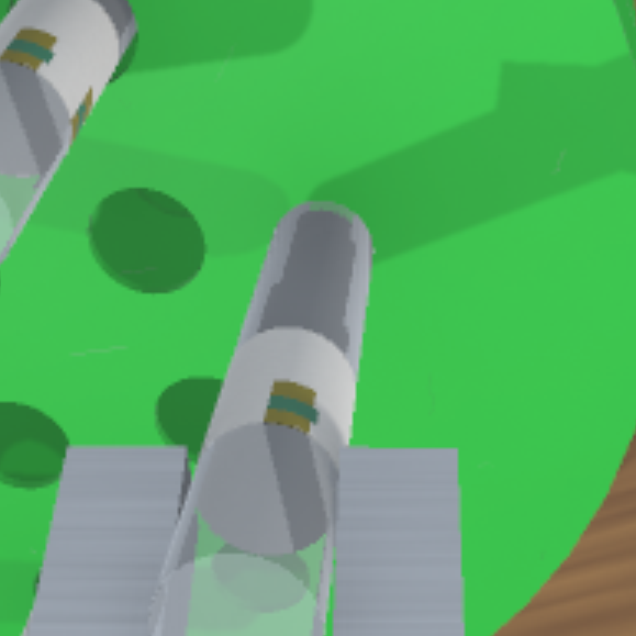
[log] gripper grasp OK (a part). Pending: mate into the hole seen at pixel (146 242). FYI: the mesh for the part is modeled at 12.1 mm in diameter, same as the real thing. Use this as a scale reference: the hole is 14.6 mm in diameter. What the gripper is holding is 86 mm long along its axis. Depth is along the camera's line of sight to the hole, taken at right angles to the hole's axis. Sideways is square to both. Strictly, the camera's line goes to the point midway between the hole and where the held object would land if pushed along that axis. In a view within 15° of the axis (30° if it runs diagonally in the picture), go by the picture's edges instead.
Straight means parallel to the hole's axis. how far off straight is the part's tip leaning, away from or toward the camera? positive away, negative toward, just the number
+11°

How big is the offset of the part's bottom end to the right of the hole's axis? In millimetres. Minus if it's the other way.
20.1

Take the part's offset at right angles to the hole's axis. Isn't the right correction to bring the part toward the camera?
No

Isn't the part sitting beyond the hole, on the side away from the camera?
No
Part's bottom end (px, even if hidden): [322, 248]
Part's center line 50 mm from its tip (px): [284, 419]
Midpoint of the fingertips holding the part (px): [268, 473]
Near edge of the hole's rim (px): [161, 192]
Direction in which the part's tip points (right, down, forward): [-0.01, -0.48, 0.88]
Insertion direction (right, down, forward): [0.04, -0.63, 0.78]
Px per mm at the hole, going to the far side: 7.0
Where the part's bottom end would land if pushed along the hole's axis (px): [328, 225]
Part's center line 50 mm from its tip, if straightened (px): [261, 501]
